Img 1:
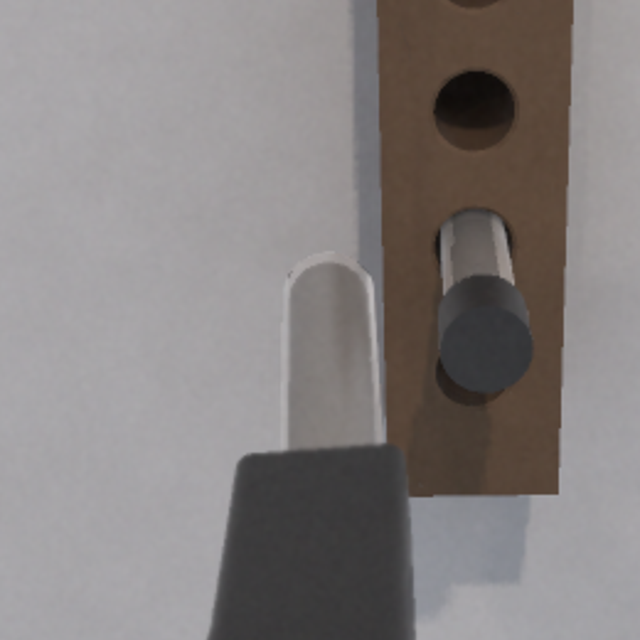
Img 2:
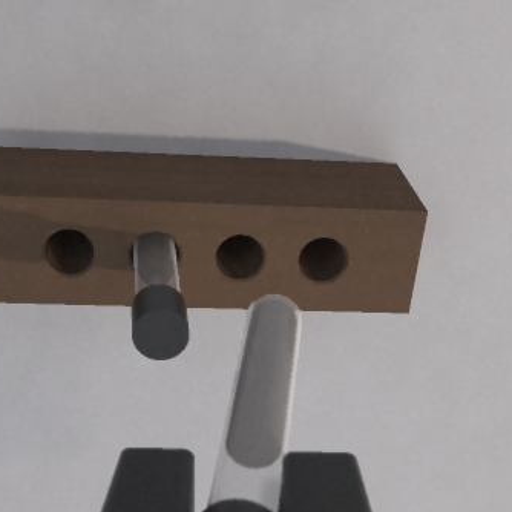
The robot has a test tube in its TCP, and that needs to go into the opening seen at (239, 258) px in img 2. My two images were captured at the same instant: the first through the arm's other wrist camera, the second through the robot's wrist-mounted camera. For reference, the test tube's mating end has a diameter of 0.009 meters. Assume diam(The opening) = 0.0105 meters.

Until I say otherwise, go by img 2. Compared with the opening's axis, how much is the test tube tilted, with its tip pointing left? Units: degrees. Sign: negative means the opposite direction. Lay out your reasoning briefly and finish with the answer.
Tip at (274, 316)
30 mm back along its center line: (257, 422)
If it were straight, that would be at (302, 418)
The difference has a component of 44.4 px left
At about 7.32 px/mm, that's 44.4 / 7.32 = 6.1 mm
Its tail end leans asin(6.1 / 30) = 12° that way, so its tip points right
So: -12
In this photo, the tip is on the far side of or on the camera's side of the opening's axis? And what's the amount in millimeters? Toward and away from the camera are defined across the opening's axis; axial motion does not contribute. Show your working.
Img 2: tip at (274, 316), opening at (239, 258)
Img 1: tip at (328, 287), opening at (474, 112)
Let g be the gap along the axis, d the offset away from img 2's camera, and s the offset to the right in img 2
s ≈ 3.6 mm
In img 2 it looks 10.3 mm out along the axis: 0.43 g + 0.9 d - 0.02 s = 10.3
In img 1 it looks -16.9 mm across the axis (right is positive): 0.99 d - 0.15 s = -16.9
Solving: g = 58.7 mm, d = -16.5 mm
So: Camera's side, 16.5 mm
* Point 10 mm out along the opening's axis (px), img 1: (477, 133)
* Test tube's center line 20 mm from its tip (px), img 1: (330, 406)
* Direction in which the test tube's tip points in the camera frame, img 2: [0.12, -0.56, 0.82]
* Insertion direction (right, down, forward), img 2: [-0.09, -0.54, 0.84]
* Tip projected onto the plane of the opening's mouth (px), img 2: (238, 183)
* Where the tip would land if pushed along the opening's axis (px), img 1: (344, 128)
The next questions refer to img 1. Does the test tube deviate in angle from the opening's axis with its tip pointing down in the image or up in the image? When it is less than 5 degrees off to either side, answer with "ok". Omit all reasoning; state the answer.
Up
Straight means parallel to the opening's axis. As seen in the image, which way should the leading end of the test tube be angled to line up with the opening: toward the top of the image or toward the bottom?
bottom
